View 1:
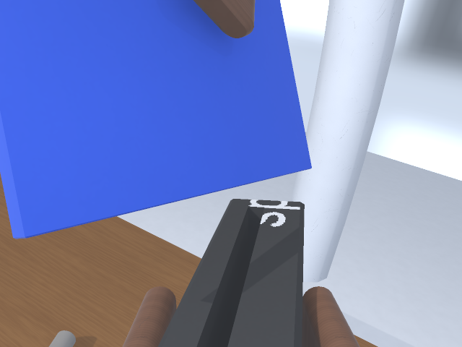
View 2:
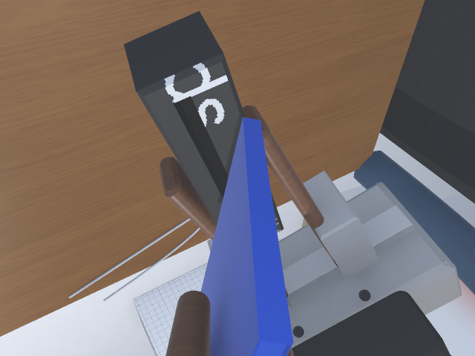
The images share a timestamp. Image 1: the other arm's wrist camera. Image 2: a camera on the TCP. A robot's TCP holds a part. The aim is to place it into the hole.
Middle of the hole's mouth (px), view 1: x=234, y=276
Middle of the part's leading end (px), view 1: x=212, y=192
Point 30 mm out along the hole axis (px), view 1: x=230, y=124
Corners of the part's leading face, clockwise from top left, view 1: x=13, y=239, x=298, y=170, x=312, y=168, x=25, y=238
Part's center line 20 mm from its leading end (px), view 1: x=192, y=88
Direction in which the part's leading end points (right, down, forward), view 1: [0.19, 0.98, 0.01]
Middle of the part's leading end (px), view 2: x=223, y=227
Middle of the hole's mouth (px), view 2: x=223, y=182
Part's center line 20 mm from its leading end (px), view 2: x=223, y=285
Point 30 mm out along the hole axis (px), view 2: x=256, y=264
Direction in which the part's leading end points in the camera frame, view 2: [-0.02, -0.59, 0.80]
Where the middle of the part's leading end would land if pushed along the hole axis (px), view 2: x=207, y=184
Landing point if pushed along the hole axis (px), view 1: x=215, y=268
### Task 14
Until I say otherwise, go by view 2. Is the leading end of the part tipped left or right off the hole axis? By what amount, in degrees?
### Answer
14 deg right
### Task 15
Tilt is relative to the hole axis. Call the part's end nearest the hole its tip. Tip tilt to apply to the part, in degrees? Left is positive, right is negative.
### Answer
+14°
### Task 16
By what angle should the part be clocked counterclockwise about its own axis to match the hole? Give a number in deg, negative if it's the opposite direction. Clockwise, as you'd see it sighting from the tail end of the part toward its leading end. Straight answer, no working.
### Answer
29
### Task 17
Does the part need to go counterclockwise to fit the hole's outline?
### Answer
Yes
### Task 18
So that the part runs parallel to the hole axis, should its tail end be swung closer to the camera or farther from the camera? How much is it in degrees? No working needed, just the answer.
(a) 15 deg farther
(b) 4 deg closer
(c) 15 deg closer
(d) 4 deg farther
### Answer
a
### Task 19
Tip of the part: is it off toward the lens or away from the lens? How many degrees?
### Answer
Away from the lens, 15°
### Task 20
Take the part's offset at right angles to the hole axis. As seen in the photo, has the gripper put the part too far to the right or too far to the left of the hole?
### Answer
It has put it too far to the left.
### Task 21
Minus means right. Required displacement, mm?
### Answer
-4 mm
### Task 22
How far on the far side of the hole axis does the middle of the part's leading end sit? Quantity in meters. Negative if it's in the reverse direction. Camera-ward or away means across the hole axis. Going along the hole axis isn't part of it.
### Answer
-0.002
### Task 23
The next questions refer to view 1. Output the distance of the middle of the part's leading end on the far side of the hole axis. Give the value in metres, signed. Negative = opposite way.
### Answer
0.003
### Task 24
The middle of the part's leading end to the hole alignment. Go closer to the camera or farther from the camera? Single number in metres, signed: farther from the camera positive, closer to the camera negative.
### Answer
-0.003
